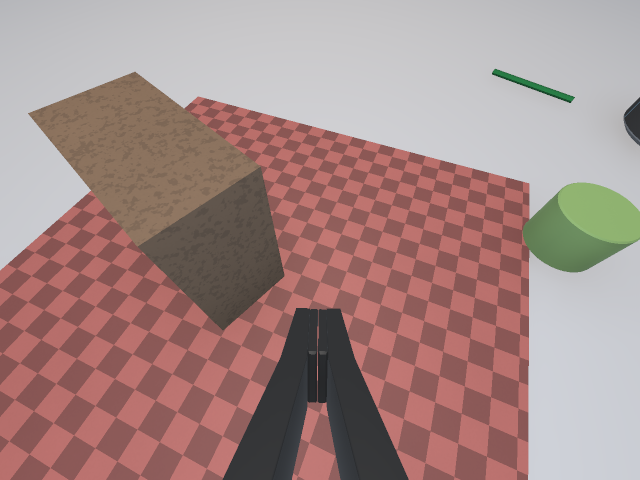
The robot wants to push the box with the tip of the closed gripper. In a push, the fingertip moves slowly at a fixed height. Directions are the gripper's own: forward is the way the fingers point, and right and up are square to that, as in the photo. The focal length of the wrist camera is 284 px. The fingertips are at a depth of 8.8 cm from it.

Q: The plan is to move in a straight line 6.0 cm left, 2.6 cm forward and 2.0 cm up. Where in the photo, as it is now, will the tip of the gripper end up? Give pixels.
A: (158, 239)

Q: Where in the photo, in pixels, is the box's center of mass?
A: (182, 211)

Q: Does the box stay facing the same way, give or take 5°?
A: No.

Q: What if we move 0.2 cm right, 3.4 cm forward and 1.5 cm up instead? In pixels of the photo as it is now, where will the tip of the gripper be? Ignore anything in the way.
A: (323, 246)

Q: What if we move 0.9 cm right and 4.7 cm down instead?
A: (340, 439)

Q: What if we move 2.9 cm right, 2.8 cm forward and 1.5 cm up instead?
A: (392, 253)
